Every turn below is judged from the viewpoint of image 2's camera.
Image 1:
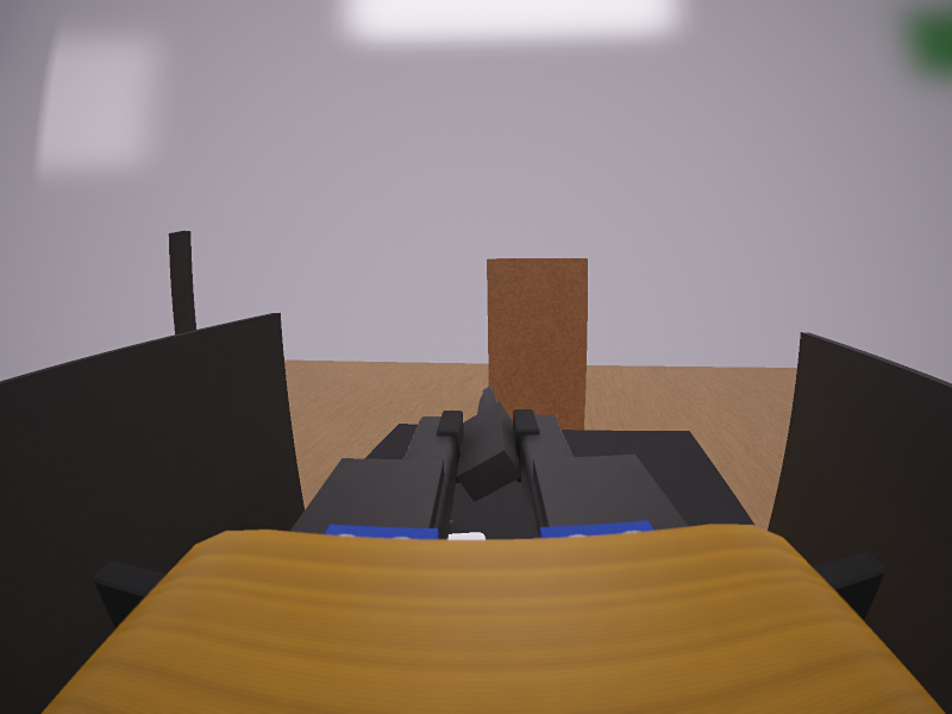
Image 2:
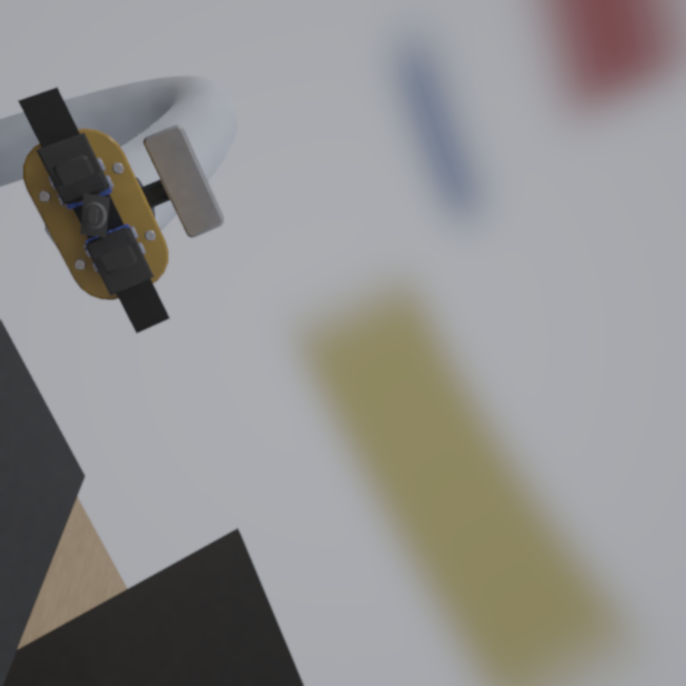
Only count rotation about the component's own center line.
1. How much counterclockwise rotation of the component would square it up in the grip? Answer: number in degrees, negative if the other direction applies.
31
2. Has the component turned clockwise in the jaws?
yes
